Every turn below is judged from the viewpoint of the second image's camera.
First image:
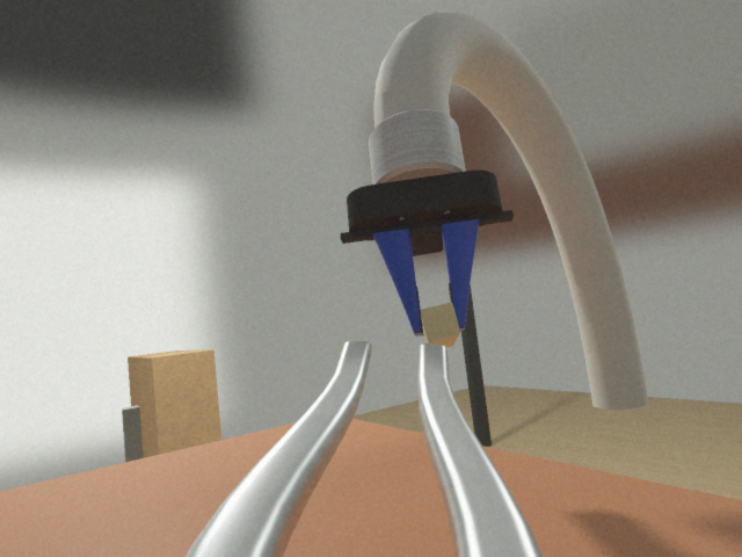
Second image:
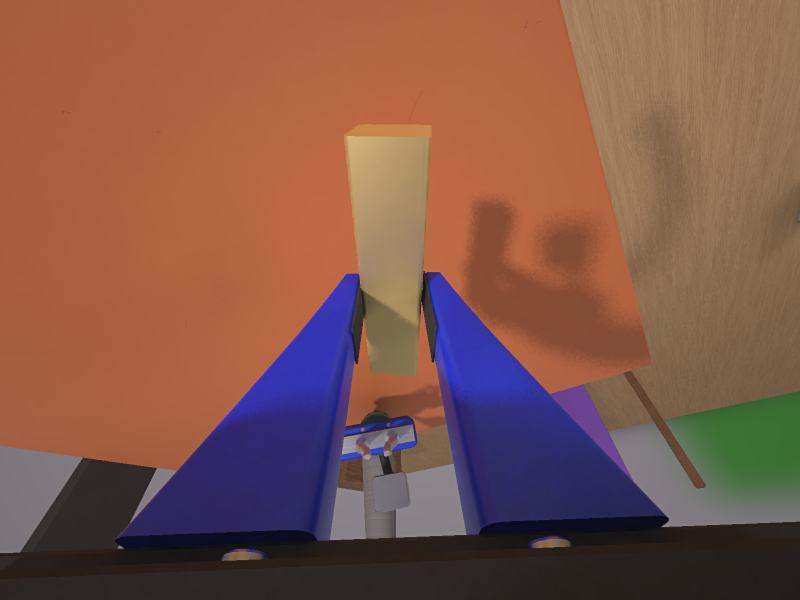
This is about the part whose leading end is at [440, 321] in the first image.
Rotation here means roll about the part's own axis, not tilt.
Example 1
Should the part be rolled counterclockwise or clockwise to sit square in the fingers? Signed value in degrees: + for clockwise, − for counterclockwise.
-7
